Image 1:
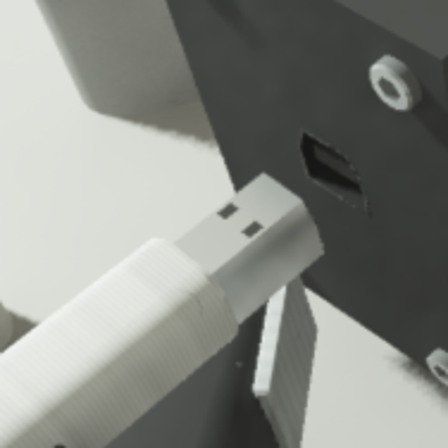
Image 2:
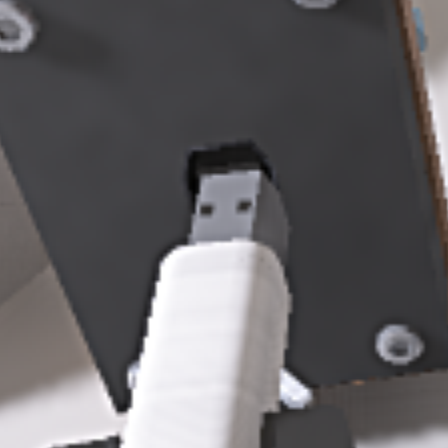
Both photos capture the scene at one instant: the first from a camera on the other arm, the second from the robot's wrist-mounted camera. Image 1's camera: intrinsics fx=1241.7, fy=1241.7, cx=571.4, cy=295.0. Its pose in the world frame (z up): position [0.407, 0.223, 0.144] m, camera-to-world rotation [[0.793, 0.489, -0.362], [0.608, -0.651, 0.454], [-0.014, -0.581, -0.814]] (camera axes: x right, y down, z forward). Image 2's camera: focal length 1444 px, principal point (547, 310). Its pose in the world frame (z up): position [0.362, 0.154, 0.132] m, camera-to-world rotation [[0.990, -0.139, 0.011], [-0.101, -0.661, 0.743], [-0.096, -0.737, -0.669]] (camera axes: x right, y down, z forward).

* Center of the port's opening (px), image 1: (331, 169)
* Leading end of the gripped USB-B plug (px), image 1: (291, 208)
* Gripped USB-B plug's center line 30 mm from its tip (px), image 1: (43, 409)
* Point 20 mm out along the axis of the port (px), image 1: (188, 293)
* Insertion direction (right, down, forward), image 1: [0.61, -0.65, 0.45]
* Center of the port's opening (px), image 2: (229, 178)
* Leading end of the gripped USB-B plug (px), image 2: (240, 201)
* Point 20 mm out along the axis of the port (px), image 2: (215, 306)
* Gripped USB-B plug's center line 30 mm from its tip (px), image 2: (204, 423)
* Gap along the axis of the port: 7.4 mm
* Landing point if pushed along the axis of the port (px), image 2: (245, 157)
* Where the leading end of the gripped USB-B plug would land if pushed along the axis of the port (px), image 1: (342, 164)
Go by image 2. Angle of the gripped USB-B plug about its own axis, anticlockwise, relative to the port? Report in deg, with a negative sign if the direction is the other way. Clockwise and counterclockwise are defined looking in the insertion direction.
0
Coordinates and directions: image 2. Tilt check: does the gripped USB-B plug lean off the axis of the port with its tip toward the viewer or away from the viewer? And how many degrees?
Toward, 1°
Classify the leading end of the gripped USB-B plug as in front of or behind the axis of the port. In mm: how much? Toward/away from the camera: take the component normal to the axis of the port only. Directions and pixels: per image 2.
In front, 2.8 mm
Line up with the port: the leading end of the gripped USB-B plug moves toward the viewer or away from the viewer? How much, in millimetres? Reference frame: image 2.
Away, 2.8 mm
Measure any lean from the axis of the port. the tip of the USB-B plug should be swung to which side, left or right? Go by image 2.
left
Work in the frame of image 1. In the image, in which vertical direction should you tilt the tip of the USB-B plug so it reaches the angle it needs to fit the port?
Up
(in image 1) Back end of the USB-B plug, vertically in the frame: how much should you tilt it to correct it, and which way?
2°, down
